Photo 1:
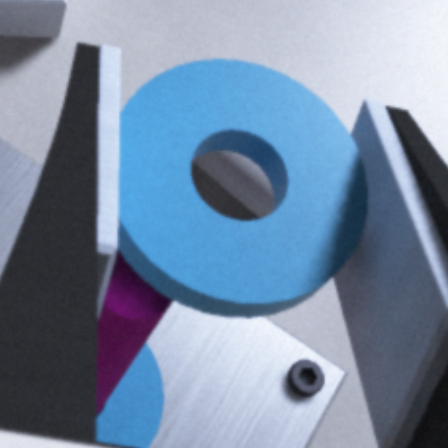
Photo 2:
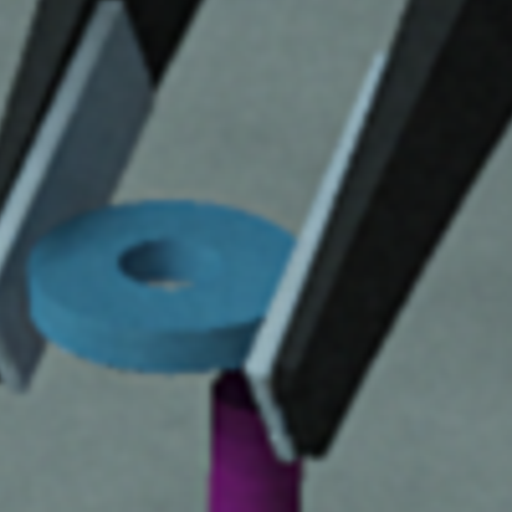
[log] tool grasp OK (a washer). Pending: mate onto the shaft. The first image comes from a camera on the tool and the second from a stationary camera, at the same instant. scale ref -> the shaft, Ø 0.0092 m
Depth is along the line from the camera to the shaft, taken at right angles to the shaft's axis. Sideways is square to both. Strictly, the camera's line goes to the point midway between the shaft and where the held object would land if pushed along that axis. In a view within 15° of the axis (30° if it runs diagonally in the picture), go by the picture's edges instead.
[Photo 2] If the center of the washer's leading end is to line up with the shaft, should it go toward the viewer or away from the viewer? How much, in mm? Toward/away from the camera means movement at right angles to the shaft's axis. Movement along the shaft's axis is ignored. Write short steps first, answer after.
Photo 2: lower end at (169,307), shaft at (258,387)
Photo 1: lower end at (227,194), shaft at (136,276)
Let g be the gap along the axis, d the offset away from photo 2's camera, and s the offset to the right in photo 2
s ≈ -8.5 mm
In photo 2 it looks 7.2 mm out along the axis: 0.87 g + 0.5 d + 0.01 s = 7.2
In photo 1 it looks 11.5 mm out along the axis: 0.4 g - 0.66 d - 0.63 s = 11.5
Solving: g = 10.2 mm, d = -3.1 mm
So: 3.1 mm away
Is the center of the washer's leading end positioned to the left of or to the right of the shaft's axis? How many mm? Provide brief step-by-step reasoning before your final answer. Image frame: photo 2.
Lower end at (169,307), shaft at (258,387)
Gap along the axis ≈ 10.2 mm
Pushed straight on, it lands at (169,402)
Its miss has a component of 89.1 px to the left
Scale that way ≈ 10.52 px/mm
Offset = 89.1 / 10.52 = 8.5 mm
So: 8.5 mm left
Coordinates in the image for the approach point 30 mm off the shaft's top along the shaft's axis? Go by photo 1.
(208,144)
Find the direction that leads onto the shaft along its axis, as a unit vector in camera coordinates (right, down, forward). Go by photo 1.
[-0.19, 0.47, 0.86]
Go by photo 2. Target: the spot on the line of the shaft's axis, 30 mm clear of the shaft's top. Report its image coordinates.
(265,98)
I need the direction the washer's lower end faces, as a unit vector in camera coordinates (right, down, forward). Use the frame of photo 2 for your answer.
[-0.02, 0.82, 0.57]
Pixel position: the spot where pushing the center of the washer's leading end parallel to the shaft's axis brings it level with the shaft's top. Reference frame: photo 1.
(201,233)
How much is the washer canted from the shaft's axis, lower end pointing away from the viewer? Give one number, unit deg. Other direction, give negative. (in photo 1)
0
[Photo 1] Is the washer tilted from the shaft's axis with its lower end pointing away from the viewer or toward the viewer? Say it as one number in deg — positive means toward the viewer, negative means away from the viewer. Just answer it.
0
